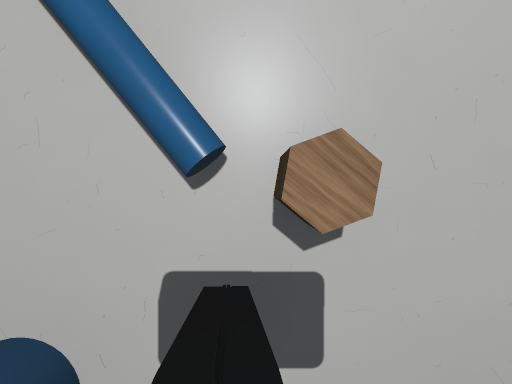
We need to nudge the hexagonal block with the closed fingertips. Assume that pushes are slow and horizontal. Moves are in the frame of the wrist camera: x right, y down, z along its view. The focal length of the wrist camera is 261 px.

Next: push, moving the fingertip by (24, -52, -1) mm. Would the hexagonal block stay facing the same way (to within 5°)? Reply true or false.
false
